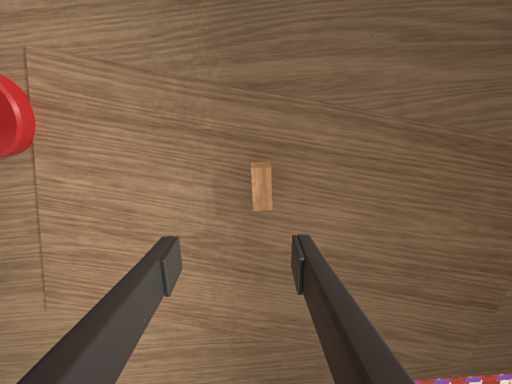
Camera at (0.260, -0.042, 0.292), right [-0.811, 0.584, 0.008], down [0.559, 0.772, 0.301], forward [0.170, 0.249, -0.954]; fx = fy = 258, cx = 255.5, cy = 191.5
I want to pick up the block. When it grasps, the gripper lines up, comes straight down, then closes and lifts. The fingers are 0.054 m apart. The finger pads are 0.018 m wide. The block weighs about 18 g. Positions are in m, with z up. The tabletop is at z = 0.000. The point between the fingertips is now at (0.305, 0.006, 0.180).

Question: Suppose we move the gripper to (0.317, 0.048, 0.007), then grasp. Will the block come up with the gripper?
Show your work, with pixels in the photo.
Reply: Open fingertips: (236, 206) and (282, 205)
Their height above the table: 0.007 m
Way in: clear.
The fingers overlap it by 0.024 m from their tips.
Width at the pads: 0.020 m
Once gripped, the pads press on it head-on.
Weight: about 18 g
Center of mass: (261, 185), 0.023 m horizontally from the middle of where it's gripped
The pads can hold that.
Answer: Yes
